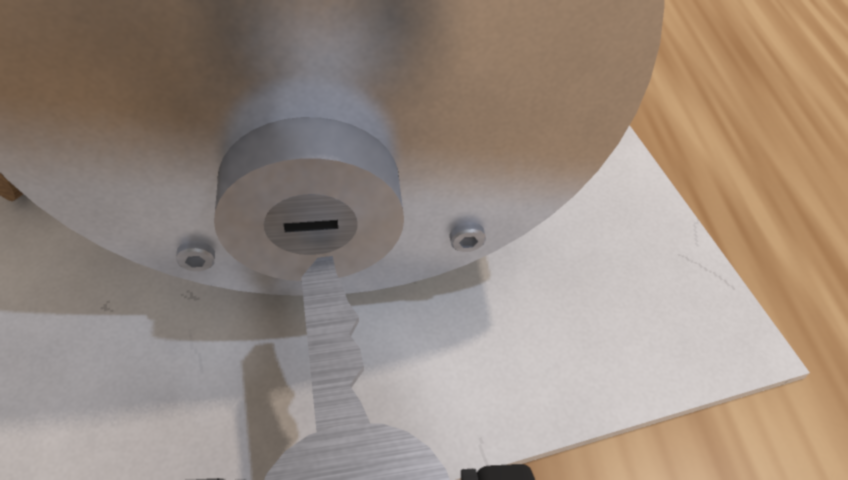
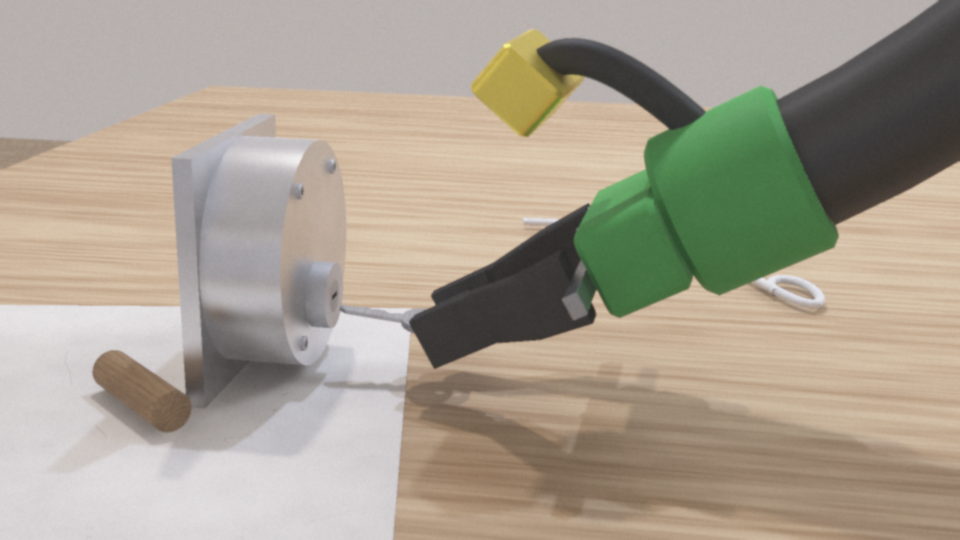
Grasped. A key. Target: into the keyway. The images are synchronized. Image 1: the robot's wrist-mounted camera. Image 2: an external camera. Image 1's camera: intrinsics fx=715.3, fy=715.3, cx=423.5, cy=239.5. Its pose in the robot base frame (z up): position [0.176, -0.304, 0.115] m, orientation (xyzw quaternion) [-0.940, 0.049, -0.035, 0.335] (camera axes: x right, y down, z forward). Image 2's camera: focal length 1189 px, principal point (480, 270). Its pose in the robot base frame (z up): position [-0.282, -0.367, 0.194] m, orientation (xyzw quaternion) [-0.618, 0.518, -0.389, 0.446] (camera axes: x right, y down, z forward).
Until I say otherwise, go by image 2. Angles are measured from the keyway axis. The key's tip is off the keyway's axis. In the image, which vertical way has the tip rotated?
Up

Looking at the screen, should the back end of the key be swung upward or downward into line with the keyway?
upward

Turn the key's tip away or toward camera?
away

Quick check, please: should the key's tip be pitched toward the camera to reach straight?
No

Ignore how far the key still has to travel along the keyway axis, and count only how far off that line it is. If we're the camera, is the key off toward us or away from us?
away from us

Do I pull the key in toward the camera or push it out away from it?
Pull it in toward the camera, 3.5 mm.

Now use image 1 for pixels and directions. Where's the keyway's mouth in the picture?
(311, 225)

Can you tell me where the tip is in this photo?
(325, 259)

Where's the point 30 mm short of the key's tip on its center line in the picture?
(349, 457)

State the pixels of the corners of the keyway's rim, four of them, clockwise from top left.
(283, 223), (337, 219), (338, 228), (284, 232)

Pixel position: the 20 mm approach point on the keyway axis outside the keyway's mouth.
(313, 343)

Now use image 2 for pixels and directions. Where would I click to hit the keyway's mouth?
(334, 295)

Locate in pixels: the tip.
(340, 307)

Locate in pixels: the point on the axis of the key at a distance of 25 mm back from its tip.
(399, 317)

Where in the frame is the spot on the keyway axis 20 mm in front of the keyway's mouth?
(381, 298)

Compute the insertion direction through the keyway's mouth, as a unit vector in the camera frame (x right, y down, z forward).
[-0.99, -0.07, 0.15]

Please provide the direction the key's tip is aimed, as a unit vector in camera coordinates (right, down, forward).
[-0.99, -0.16, 0.05]

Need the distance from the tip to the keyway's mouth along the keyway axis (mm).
1.9 mm

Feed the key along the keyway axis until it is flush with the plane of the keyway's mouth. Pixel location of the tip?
(335, 307)

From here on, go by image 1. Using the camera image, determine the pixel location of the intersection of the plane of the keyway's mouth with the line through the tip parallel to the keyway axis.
(325, 249)

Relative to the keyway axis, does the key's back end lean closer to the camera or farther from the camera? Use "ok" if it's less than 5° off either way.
Farther

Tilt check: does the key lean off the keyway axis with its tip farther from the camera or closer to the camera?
Closer
